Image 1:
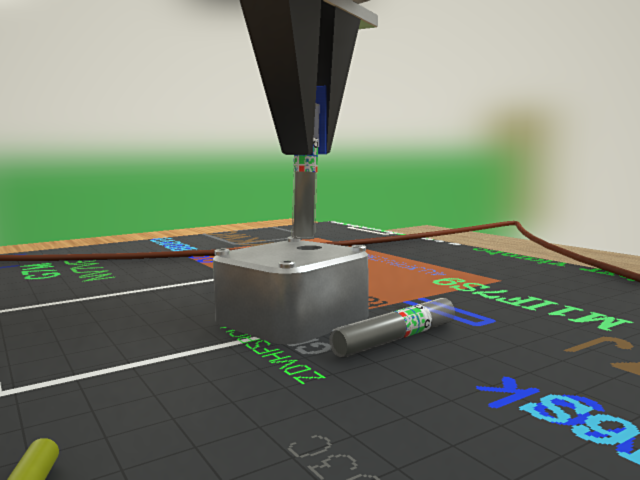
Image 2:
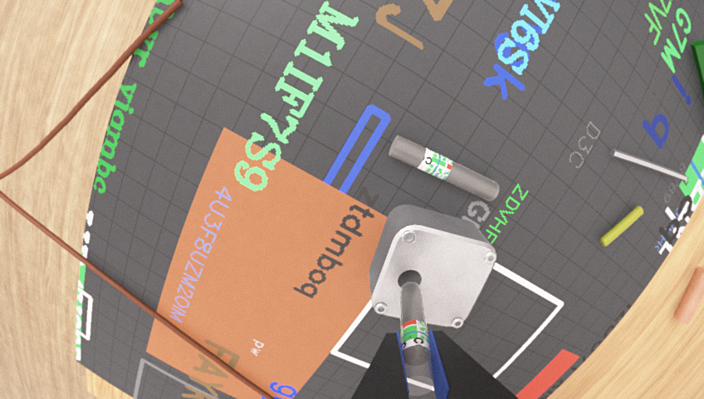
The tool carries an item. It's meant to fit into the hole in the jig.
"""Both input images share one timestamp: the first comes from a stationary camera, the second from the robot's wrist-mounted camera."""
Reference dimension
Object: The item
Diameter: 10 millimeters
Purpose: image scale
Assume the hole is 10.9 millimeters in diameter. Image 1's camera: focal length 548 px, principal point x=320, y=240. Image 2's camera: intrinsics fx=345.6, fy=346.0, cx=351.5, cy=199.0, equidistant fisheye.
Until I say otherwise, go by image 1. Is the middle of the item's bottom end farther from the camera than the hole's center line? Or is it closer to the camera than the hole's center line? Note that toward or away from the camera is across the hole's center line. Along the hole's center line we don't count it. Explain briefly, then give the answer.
Image 1: tip at x=303, y=238, hole at x=309, y=247
Image 2: tip at x=410, y=290, hole at x=409, y=280
Let g be the gap along the axis, d the offset away from image 1's camera, and s the offset to the right in image 1
s ≈ -2.5 mm
In image 1 it looks 4.0 mm out along the axis: 0.98 g + 0.18 d = 4.0
In image 2 it looks -0.8 mm across the axis (right is positive): -0.98 d - 0.2 s = -0.8
Solving: g = 3.8 mm, d = 1.3 mm
Answer: farther
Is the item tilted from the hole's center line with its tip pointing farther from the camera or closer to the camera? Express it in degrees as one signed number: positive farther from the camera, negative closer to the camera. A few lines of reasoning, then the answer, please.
If it were straight, the item would be seen about 81° from end-on
It's seen about 86° from end-on
Its rear end leans 86 - 81 = 5° farther from the camera, so its tip points closer to the camera
Answer: -5
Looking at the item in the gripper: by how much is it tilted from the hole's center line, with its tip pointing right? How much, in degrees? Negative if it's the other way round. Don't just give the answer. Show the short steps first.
Tip at x=303, y=238
30 mm back along its center line: x=305, y=166
If it were straight, that would be at x=301, y=166
The difference has a component of 3.9 px right
At about 2.4 px/mm, that's 3.9 / 2.4 = 1.6 mm
Its rear end leans asin(1.6 / 30) = 3° that way, so its tip points left
Answer: -3
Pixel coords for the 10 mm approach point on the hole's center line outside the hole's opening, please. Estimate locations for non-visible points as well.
x=308, y=224
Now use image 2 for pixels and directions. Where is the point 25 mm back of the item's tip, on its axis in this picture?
x=413, y=325
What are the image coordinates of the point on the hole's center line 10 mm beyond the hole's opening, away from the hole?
x=413, y=292
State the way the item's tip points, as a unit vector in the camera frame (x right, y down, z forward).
[0.10, -0.31, 0.94]
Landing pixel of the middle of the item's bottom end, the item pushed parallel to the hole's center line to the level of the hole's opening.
x=409, y=285
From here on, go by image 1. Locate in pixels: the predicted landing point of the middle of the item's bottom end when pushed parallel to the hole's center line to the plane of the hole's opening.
x=303, y=247
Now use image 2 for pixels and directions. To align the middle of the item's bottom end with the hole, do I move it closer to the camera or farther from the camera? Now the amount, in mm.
2.7 mm closer
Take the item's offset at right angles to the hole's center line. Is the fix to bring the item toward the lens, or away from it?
Toward the lens, 2.7 mm.
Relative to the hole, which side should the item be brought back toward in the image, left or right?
Right
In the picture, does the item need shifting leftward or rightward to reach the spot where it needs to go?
It needs shifting rightward.
